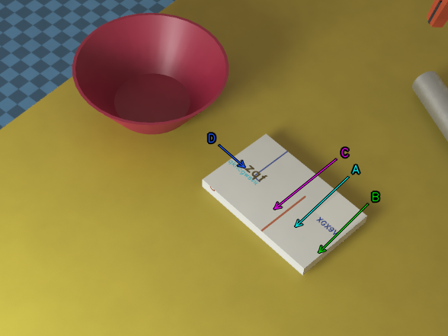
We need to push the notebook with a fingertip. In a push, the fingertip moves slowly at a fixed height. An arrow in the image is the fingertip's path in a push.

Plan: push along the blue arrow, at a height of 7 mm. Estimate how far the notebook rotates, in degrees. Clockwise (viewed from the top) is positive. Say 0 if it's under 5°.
0
